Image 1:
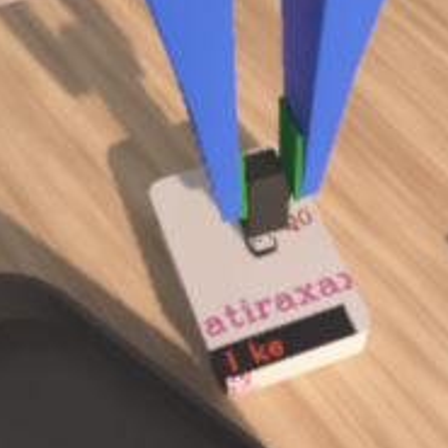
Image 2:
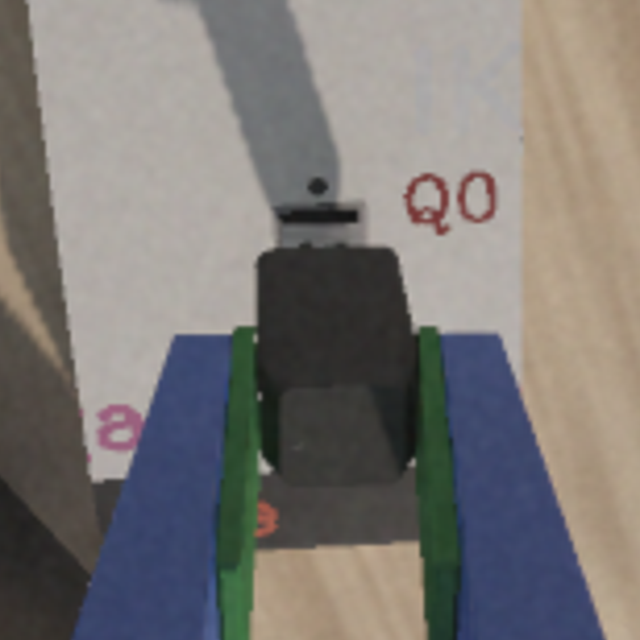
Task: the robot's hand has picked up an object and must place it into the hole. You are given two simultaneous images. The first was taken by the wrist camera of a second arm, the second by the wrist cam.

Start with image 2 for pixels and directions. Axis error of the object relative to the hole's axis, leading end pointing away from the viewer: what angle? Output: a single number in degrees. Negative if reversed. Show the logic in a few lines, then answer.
Leading end at (321, 255)
30 mm back along its center line: (337, 391)
If it were straight, that would be at (327, 403)
The difference has a component of 11.5 px toward the viewer
At about 9.44 px/mm, that's 11.5 / 9.44 = 1.2 mm
Its back end leans asin(1.2 / 30) = 2° that way, so its leading end points away from the viewer
Final answer: +2

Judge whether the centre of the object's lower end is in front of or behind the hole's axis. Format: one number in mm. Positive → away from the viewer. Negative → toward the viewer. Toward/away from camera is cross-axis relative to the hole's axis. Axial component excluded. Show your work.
Image 2: leading end at (321, 255), hole at (321, 242)
Image 1: leading end at (261, 239), hole at (261, 243)
Let g be the gap along the axis, d the offset away from image 2's camera, and s the offset to the right in image 2
s ≈ 0.0 mm
In image 2 it looks 1.3 mm out along the axis: 0.44 g + 0.9 d = 1.3
In image 1 it looks 1.3 mm out along the axis: 0.51 g - 0.81 d + 0.28 s = 1.3
Solving: g = 2.7 mm, d = 0.1 mm
Final answer: +0.1

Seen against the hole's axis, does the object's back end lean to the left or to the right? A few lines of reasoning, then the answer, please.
Leading end at (321, 255)
30 mm back along its center line: (337, 391)
If it were straight, that would be at (327, 403)
The difference has a component of 10.3 px to the right
At about 11.12 px/mm, that's 10.3 / 11.12 = 0.9 mm
Its back end leans asin(0.9 / 30) = 2° that way, so its leading end points to the left
Final answer: right

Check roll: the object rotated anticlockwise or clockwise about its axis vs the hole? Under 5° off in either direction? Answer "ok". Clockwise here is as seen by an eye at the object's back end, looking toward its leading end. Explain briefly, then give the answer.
Across its leading end, its midline runs from (283, 256) to (359, 254)
Matched to the hole, that would run from (283, 258) to (359, 252)
So it's rolled about 2° clockwise
Final answer: ok
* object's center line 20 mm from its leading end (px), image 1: (261, 202)
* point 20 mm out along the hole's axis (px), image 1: (260, 210)
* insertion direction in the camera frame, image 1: [0.05, 0.51, 0.86]
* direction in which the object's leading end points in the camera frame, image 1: [0.03, 0.55, 0.83]
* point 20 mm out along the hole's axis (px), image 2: (324, 333)
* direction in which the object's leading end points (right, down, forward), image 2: [-0.06, -0.46, 0.89]
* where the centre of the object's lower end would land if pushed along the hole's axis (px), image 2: (320, 244)
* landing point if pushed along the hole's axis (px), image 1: (261, 244)

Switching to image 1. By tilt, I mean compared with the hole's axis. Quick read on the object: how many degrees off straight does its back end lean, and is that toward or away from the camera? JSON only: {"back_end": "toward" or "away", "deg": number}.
{"back_end": "away", "deg": 3}
